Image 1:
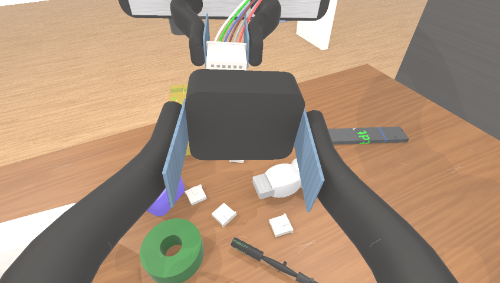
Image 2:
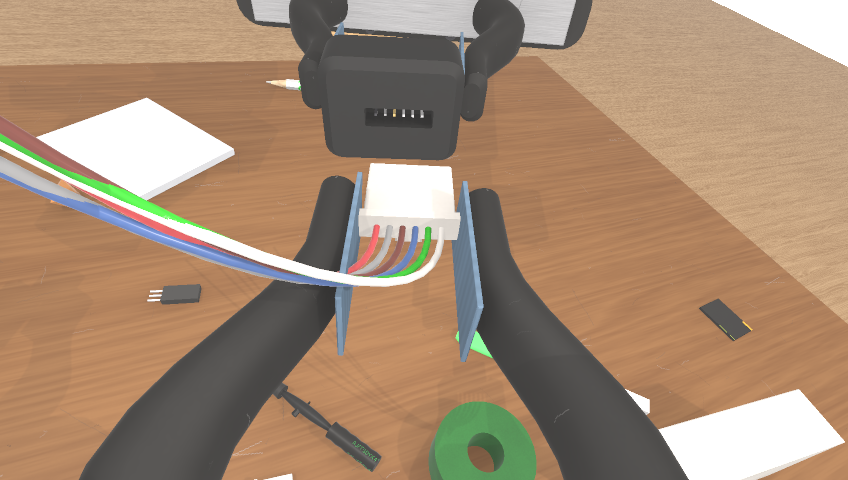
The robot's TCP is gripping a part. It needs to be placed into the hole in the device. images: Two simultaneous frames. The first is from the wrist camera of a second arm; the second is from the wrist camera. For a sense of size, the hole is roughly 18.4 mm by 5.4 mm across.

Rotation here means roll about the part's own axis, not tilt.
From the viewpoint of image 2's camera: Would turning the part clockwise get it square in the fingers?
yes
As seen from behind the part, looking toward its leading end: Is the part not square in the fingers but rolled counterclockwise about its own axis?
yes
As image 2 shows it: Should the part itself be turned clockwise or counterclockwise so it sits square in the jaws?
clockwise
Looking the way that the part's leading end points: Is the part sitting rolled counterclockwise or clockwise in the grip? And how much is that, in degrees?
counterclockwise, 3°
